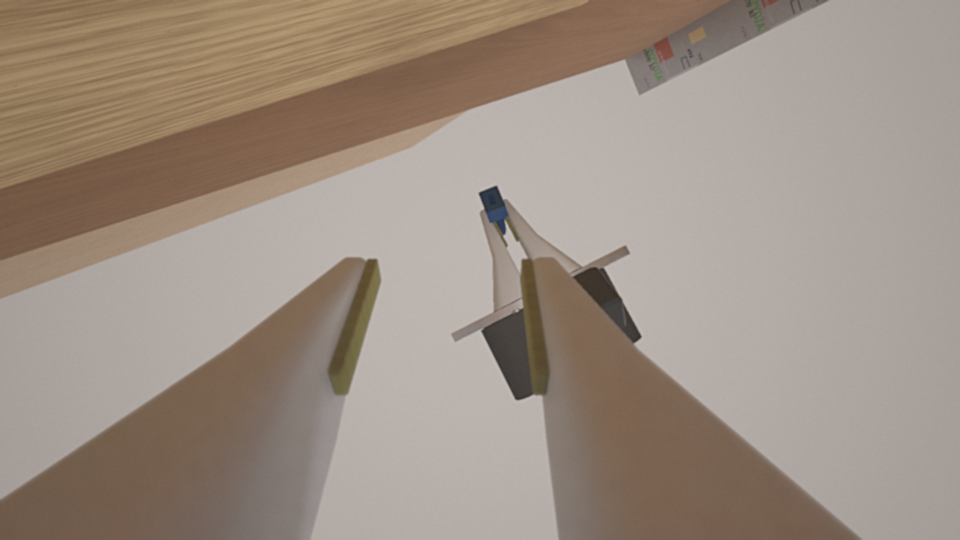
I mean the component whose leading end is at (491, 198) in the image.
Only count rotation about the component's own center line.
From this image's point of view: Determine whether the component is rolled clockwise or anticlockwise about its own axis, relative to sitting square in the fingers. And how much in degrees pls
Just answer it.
7° clockwise

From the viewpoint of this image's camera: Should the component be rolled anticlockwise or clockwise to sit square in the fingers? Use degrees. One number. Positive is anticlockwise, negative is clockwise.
7

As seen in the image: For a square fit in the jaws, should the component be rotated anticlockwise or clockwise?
anticlockwise
